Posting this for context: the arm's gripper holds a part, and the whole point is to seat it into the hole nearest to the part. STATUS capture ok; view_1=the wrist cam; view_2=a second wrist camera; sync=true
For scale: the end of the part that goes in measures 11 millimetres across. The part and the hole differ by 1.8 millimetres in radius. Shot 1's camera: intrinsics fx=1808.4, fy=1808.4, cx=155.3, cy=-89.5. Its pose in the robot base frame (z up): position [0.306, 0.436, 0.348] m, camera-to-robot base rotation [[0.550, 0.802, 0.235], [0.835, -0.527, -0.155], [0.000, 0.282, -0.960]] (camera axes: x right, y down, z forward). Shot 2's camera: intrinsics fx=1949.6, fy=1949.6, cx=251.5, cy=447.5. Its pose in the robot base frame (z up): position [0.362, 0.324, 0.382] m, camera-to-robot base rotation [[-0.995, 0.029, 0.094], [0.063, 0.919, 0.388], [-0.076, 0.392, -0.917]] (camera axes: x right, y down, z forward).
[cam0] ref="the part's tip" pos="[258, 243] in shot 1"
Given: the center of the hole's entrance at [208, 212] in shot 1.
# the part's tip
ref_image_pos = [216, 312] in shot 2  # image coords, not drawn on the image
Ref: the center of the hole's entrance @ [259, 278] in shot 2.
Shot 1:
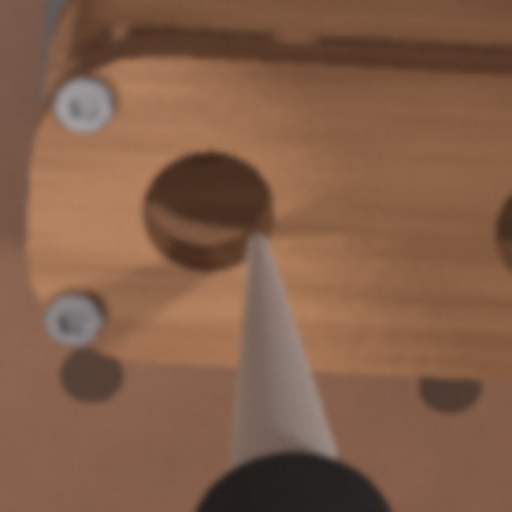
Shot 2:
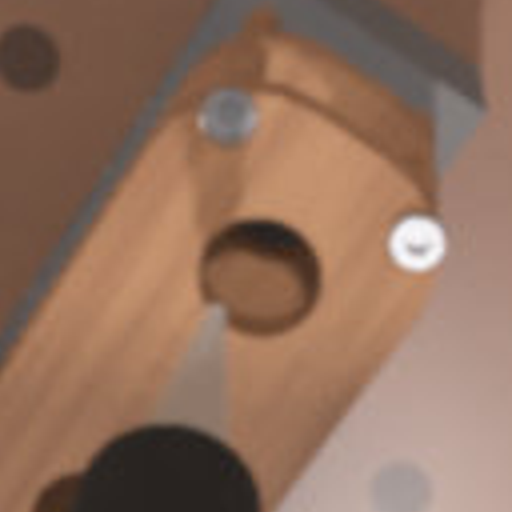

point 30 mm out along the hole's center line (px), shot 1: [217, 355]
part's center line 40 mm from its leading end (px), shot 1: [281, 450]
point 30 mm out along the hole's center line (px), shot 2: [238, 371]
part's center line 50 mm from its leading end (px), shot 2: [172, 493]
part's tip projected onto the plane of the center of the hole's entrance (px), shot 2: [218, 305]
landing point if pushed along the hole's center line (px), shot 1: [257, 233]
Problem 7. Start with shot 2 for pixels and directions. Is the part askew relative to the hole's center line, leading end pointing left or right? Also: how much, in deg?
left, 1°
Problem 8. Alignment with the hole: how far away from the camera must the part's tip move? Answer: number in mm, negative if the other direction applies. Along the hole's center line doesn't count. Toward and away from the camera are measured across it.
-4
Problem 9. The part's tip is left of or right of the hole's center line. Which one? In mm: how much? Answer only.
left, 4 mm
